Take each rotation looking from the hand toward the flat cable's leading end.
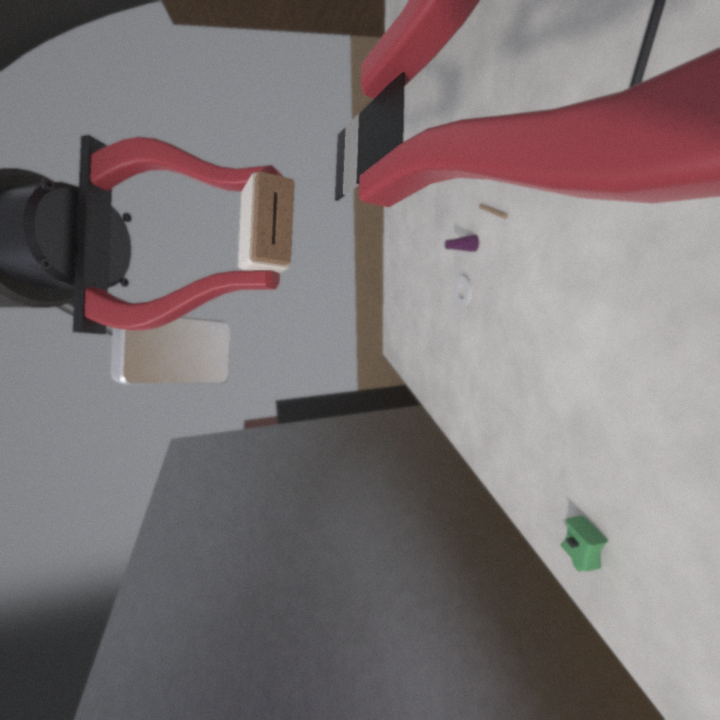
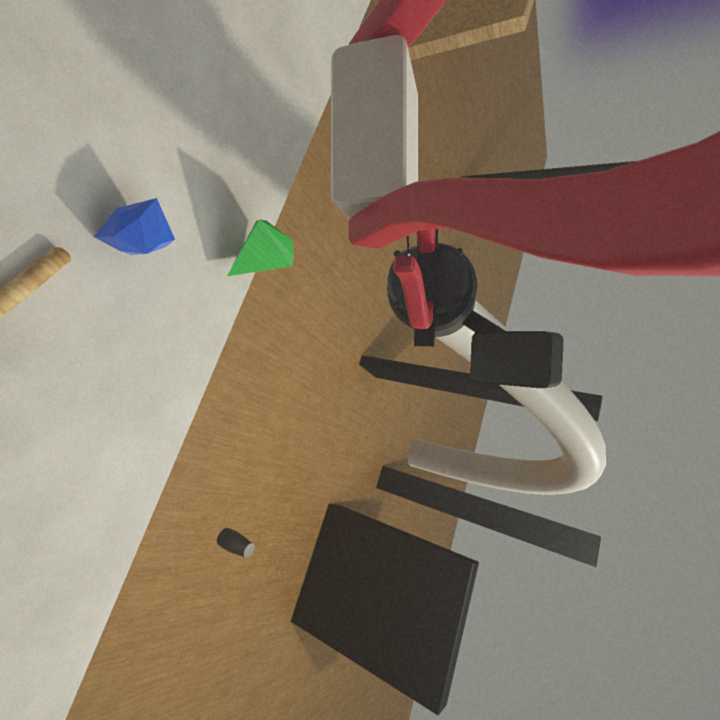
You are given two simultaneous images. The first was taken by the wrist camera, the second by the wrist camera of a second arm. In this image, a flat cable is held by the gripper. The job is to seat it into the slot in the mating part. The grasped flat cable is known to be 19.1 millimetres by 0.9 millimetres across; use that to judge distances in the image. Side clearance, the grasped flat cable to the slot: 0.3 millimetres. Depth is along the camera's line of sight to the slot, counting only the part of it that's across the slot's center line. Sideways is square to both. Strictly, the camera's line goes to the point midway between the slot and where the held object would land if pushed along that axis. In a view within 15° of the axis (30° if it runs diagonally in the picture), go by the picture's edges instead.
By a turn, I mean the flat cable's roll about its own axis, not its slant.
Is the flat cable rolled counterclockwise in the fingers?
no
